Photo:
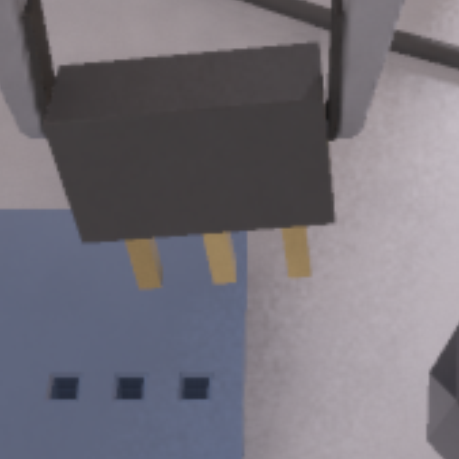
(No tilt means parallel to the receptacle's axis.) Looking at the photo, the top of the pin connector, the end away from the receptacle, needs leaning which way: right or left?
right

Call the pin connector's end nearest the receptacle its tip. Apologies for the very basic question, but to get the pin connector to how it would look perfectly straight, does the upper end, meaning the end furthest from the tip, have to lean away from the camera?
No

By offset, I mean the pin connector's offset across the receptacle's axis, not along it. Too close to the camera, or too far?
Too close.

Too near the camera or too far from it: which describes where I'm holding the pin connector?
Too near the camera.

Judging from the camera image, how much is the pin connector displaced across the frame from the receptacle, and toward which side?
18 mm toward the right

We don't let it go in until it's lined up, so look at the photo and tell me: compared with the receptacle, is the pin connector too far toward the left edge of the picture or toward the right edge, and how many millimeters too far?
Toward the right edge, 18 mm

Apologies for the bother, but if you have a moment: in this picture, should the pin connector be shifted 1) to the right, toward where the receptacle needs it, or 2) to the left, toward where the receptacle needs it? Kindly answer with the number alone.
2
